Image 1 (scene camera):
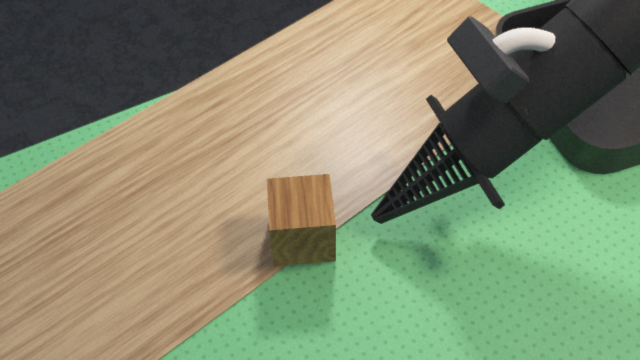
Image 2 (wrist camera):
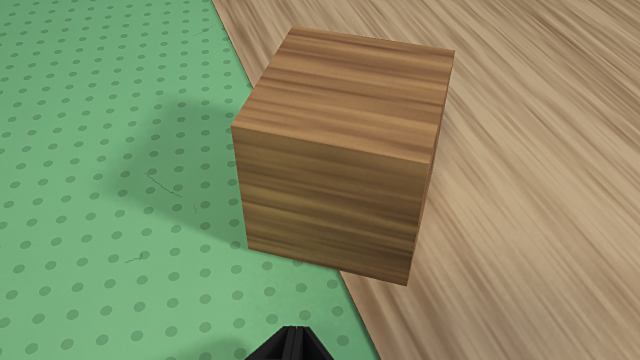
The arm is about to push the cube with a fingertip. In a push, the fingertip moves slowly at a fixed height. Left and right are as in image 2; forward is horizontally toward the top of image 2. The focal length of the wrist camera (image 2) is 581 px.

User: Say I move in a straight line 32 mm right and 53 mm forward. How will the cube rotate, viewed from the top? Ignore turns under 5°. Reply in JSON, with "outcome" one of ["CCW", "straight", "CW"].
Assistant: {"outcome": "CCW"}
